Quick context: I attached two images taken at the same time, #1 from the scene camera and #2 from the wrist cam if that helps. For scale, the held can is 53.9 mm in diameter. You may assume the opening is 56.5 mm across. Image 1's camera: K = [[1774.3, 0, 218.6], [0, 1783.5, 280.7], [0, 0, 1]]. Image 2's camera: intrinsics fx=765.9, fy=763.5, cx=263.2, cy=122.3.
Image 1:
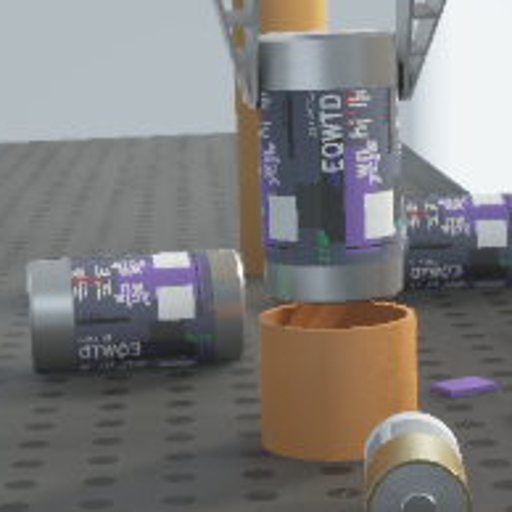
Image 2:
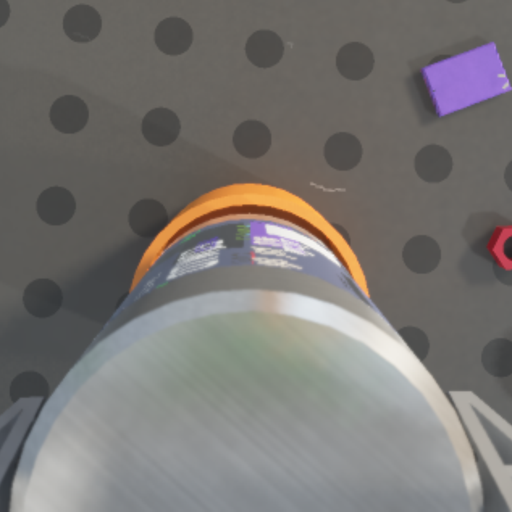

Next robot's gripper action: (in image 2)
It's lined up and straight, so guide it straight in.
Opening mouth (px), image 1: (336, 315)
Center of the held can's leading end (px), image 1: (334, 293)
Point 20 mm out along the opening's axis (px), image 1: (334, 264)
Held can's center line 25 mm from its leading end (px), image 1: (331, 230)
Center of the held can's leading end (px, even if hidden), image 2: (247, 324)
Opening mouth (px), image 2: (249, 315)
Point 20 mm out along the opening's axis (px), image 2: (249, 335)
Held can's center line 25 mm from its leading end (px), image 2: (247, 351)
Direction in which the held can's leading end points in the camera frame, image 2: [-0.02, 0.03, 1.00]
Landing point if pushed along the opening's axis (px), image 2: (246, 316)
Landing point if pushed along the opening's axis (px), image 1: (334, 315)

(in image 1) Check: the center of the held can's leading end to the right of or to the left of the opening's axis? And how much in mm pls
0.5 mm left

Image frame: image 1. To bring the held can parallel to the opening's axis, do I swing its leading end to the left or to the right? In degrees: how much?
0°
